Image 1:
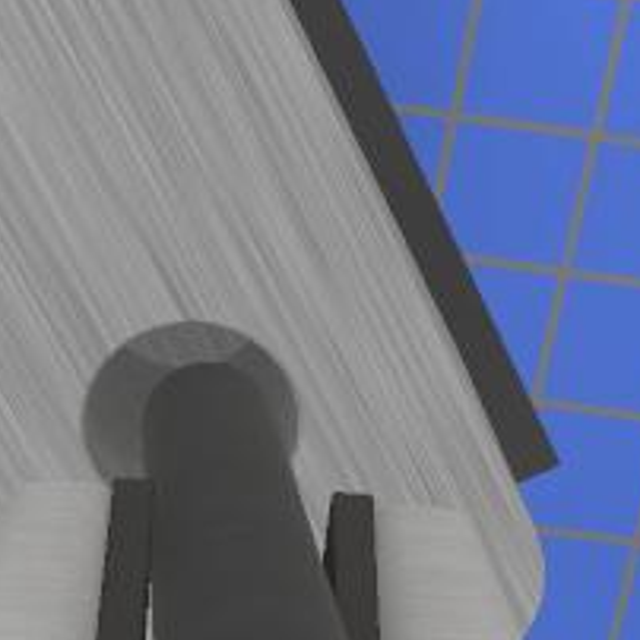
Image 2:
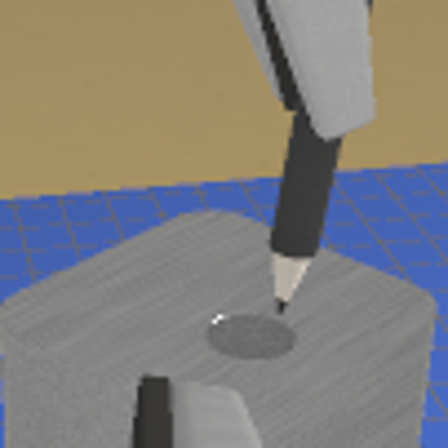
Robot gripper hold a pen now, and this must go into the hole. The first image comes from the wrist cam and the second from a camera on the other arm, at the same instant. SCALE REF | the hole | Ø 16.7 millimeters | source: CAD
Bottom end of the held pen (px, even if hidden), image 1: (199, 379)
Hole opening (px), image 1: (190, 426)
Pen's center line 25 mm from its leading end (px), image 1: (216, 472)
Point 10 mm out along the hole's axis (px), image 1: (192, 476)
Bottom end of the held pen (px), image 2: (279, 313)
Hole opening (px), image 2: (250, 335)
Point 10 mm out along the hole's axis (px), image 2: (253, 288)
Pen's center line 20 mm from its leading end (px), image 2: (299, 217)
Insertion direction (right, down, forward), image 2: [0.03, 0.87, 0.50]
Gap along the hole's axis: 4.1 mm
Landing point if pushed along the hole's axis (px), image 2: (278, 331)
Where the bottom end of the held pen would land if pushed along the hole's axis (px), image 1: (198, 361)
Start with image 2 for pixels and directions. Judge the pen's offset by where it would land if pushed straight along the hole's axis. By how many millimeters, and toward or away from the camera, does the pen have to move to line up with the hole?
1.9 mm toward the camera.
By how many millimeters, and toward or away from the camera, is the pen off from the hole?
1.9 mm away from the camera.
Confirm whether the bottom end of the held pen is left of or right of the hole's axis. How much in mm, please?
5.1 mm right
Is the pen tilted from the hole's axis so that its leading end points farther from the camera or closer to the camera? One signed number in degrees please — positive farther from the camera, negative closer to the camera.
-2
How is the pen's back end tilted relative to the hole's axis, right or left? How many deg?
7° right
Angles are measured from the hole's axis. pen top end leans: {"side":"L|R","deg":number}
{"side":"R","deg":7}
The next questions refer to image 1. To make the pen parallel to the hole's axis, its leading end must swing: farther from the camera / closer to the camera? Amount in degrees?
7° closer
